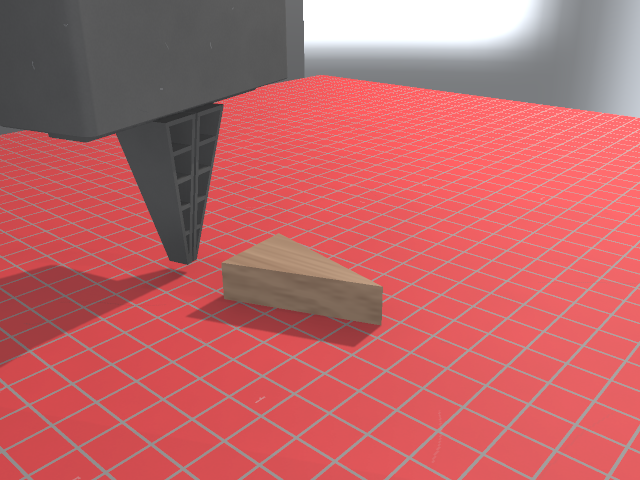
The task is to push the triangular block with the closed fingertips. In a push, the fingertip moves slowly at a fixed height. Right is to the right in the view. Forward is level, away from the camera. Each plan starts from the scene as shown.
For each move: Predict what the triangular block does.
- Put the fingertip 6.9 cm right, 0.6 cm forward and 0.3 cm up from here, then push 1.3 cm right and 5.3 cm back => It slides, and turns clockwise by about 15° (seen from above).
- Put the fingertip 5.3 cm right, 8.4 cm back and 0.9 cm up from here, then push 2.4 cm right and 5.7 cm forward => It slides, and turns counterclockwise by about 40° (seen from above).
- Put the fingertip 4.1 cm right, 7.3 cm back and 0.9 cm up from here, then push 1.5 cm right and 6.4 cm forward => It slides, and turns clockwise by about 40° (seen from above).
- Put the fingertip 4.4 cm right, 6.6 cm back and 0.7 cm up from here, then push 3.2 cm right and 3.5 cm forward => It slides, and turns counterclockwise by about 25° (seen from above).
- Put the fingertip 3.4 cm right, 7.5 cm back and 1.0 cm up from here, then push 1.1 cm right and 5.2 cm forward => It slides, and turns clockwise by about 30° (seen from above).
